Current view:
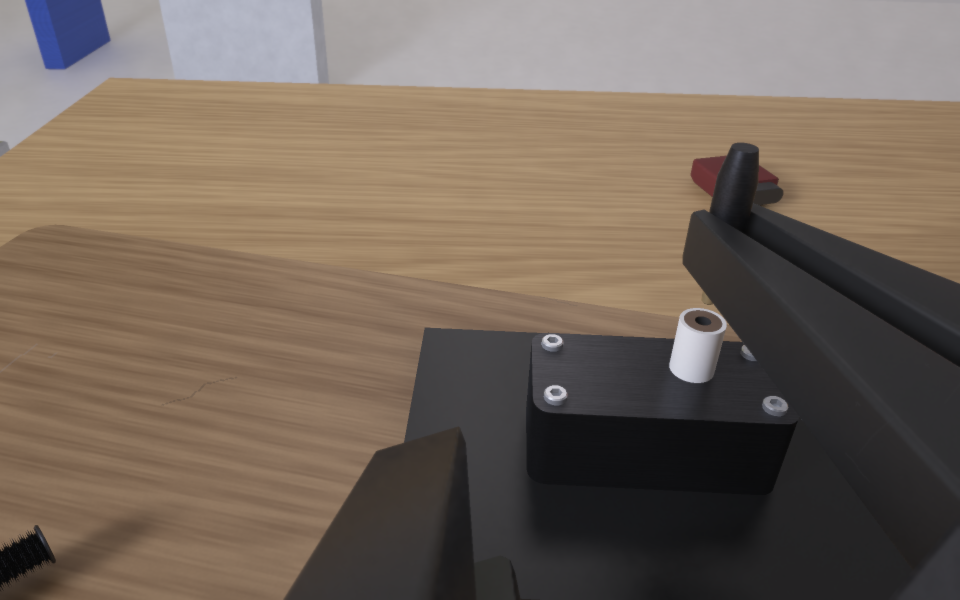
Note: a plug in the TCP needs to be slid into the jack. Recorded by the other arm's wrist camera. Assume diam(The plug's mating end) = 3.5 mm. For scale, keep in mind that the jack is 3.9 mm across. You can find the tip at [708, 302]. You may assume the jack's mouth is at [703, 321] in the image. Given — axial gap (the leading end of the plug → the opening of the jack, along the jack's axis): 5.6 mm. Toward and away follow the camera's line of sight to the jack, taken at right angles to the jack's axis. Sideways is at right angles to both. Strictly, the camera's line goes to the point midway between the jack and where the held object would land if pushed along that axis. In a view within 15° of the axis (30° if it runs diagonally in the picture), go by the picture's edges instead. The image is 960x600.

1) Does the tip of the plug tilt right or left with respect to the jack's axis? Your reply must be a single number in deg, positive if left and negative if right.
0
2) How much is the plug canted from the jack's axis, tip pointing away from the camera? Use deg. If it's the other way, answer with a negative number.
0
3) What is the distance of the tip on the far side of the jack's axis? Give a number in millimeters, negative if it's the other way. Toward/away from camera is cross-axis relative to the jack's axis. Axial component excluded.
-0.1
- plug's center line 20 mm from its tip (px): [725, 228]
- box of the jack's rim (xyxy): [694, 316, 711, 325]
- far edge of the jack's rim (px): [704, 316]
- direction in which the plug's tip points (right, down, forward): [-0.03, 0.83, 0.56]
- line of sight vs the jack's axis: 57°
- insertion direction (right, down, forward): [-0.03, 0.83, 0.56]
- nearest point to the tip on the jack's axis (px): [707, 301]
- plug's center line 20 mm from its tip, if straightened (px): [725, 228]
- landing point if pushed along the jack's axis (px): [703, 321]
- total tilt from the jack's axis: 0°
